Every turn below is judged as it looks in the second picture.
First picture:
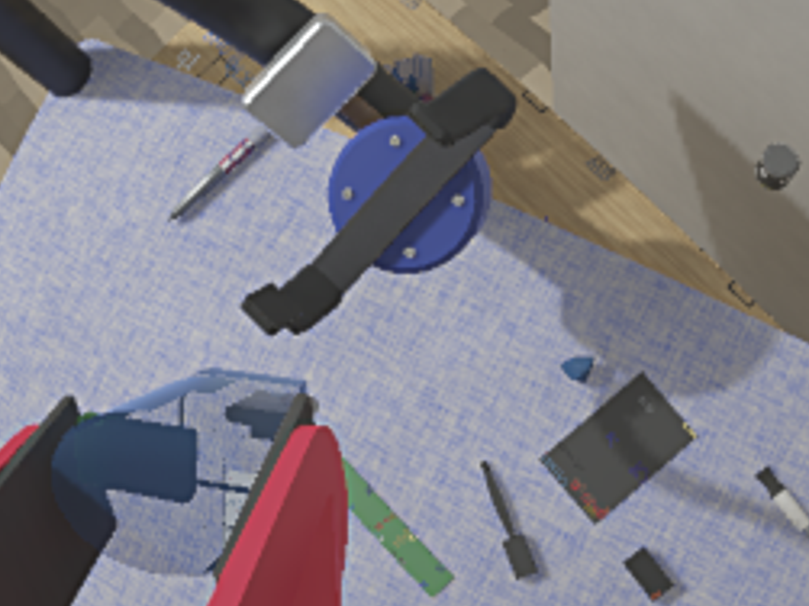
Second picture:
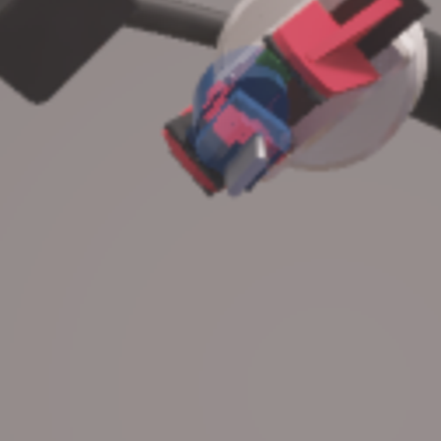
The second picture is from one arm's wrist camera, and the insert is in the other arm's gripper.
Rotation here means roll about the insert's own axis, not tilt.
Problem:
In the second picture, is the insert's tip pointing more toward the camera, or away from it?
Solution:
Toward
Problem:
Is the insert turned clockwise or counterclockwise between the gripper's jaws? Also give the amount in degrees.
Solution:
Counterclockwise, 8°
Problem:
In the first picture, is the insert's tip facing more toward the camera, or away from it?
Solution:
Away
